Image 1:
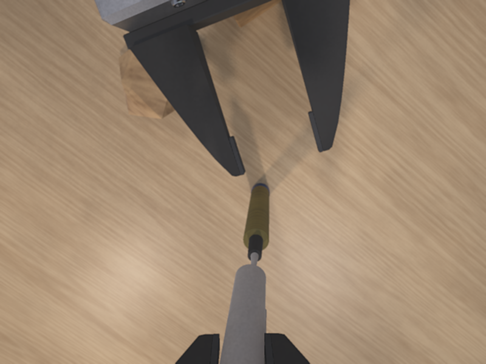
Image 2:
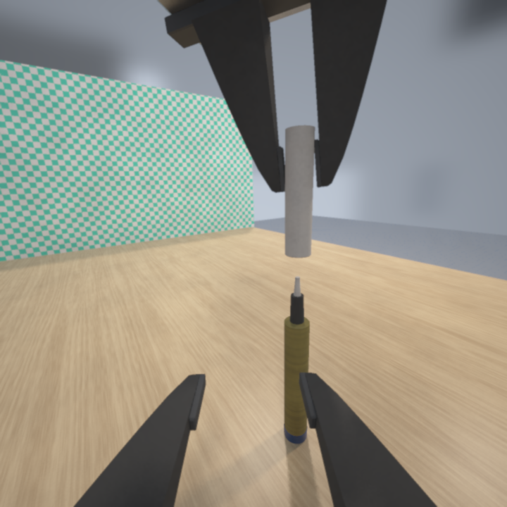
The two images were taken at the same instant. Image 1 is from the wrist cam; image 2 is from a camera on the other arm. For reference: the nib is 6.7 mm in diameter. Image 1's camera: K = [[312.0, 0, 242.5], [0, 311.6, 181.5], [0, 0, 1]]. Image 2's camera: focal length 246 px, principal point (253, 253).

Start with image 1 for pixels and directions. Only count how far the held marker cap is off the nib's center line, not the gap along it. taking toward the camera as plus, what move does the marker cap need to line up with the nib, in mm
-3 mm
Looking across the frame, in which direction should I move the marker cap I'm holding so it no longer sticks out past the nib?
To the right.
